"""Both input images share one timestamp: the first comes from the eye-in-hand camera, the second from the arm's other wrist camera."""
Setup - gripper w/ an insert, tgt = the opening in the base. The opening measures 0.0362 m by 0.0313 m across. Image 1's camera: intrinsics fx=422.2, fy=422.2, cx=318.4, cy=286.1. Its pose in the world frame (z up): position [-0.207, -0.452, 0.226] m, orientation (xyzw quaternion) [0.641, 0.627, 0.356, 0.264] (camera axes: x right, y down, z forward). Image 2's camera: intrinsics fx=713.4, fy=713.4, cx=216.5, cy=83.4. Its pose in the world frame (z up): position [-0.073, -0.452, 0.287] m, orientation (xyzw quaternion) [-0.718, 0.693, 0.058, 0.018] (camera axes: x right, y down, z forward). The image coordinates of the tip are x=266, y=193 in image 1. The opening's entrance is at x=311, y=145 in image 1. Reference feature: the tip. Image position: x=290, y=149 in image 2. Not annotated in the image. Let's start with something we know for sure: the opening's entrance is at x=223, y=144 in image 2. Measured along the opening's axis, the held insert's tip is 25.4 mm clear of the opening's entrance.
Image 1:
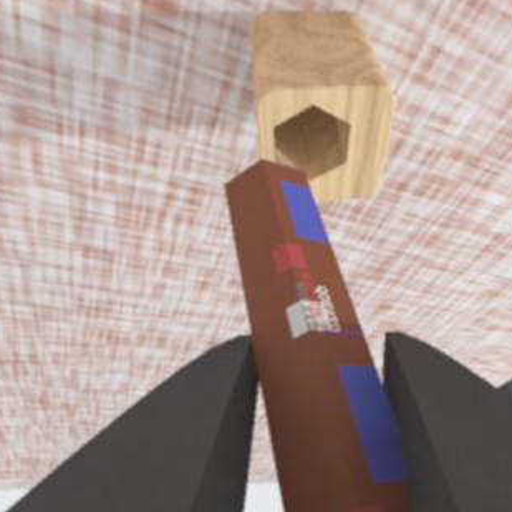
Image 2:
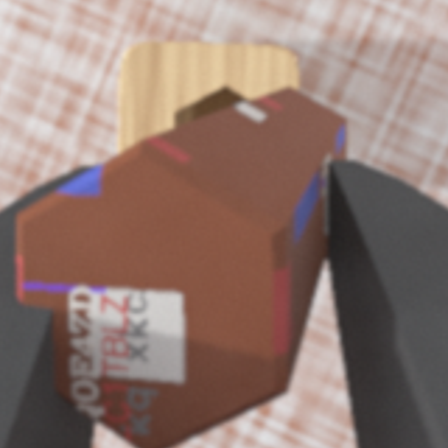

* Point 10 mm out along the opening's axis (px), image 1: x=314, y=160
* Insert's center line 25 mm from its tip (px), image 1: x=279, y=240
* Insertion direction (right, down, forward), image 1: [-0.13, -0.79, 0.61]
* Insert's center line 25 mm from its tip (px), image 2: x=276, y=164
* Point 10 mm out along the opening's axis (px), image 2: x=220, y=149
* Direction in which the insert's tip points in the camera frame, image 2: [0.23, -0.05, 0.97]
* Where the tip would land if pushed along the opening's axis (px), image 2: x=291, y=137
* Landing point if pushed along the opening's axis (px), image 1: x=263, y=154
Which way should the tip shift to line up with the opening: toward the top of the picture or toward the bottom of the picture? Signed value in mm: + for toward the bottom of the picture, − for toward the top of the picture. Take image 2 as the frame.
+2
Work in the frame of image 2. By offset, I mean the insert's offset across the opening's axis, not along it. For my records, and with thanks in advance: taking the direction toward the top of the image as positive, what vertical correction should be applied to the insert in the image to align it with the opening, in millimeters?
-2 mm
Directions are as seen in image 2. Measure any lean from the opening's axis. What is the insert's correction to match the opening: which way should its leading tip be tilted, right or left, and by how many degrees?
Left, 7 degrees
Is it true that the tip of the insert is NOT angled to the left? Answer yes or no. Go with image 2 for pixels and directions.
yes
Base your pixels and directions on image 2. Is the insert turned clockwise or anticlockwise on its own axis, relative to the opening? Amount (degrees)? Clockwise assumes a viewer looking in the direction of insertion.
Anticlockwise, 3 degrees
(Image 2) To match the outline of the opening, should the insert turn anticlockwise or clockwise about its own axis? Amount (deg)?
Clockwise, 3 degrees
